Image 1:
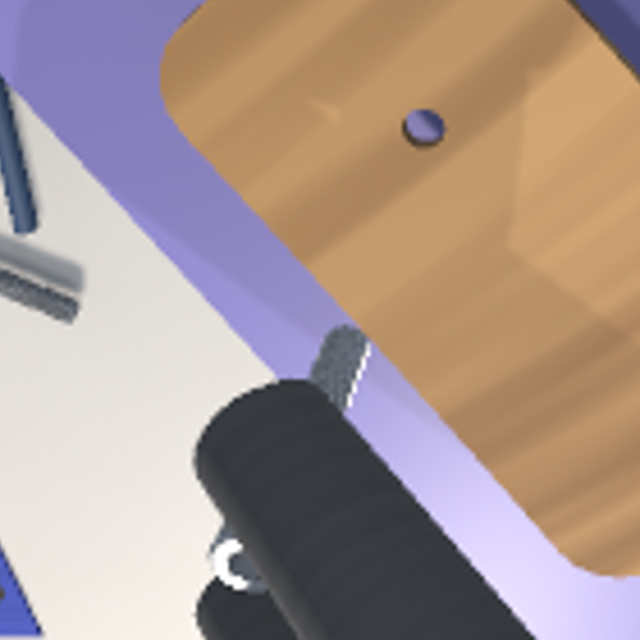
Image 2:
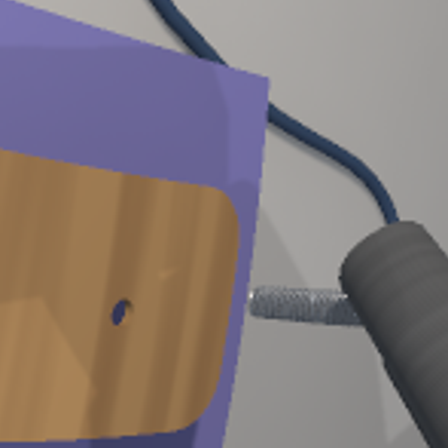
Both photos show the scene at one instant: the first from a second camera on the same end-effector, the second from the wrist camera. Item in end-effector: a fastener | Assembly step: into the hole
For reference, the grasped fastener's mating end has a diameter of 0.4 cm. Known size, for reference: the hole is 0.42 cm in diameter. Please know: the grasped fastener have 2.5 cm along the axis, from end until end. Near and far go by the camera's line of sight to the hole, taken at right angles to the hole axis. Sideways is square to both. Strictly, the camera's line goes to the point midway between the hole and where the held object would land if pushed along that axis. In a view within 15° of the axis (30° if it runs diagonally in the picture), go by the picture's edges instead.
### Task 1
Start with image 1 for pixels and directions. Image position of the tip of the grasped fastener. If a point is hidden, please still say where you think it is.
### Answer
x=347, y=343
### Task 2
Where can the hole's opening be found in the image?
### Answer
x=423, y=128
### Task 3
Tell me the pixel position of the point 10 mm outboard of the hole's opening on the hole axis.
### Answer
x=399, y=185
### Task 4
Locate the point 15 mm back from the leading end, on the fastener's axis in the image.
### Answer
x=294, y=469
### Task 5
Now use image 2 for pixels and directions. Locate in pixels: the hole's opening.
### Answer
x=122, y=313
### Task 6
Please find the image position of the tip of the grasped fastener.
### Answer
x=258, y=301
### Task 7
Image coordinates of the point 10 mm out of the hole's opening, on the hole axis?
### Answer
x=176, y=321
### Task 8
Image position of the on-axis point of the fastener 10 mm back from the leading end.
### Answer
x=326, y=307
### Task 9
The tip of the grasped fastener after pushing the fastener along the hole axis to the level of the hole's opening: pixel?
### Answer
x=106, y=285
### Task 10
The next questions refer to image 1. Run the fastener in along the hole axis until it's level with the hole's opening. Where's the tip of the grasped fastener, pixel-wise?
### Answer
x=419, y=180
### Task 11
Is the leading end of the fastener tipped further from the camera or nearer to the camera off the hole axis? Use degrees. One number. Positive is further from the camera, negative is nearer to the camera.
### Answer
-1
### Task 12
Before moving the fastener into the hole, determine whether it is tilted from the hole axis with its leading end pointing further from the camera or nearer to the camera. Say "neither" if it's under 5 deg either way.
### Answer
neither
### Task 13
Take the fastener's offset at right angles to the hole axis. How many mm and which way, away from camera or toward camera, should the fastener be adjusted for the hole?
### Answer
5.3 mm toward the camera.
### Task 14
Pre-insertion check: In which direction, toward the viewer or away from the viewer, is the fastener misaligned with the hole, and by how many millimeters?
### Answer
Away from the viewer, 5.3 mm
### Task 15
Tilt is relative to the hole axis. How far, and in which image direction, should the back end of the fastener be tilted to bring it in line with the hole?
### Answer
3° to the left
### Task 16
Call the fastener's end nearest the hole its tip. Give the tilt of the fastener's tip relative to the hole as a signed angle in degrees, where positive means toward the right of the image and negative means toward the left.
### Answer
-3°
